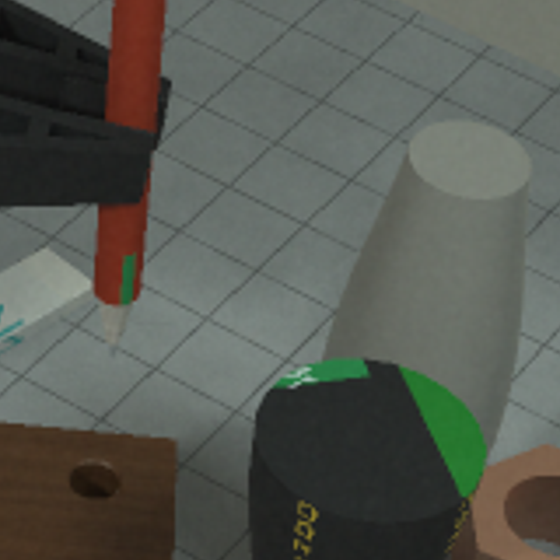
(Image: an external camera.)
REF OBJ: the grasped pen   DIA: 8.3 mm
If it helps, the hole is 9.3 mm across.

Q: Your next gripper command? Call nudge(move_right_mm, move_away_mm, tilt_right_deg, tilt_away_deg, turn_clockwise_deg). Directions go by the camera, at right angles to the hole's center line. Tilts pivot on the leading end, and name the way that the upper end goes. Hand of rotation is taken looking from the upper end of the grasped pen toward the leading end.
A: nudge(0.1, 0.0, 3, 2, 0)
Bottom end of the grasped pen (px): [111, 357]
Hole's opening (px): [94, 479]
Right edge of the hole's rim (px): [119, 482]
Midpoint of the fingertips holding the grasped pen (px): [156, 141]
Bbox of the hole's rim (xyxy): [69, 461, 119, 497]
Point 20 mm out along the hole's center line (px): [105, 401]
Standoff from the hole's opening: 30.8 mm
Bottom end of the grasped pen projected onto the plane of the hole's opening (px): [94, 479]
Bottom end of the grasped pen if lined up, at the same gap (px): [111, 357]
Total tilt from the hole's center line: 3°
